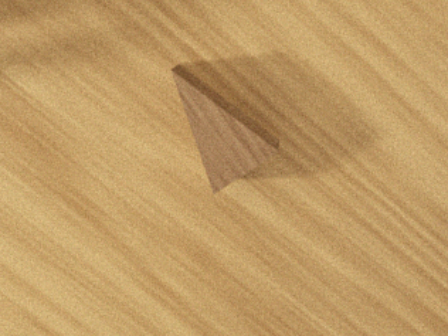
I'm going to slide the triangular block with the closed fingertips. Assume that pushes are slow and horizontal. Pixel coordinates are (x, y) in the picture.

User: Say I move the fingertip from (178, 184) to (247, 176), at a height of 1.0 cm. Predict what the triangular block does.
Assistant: It slides, and turns counterclockwise by about 50° (seen from above).
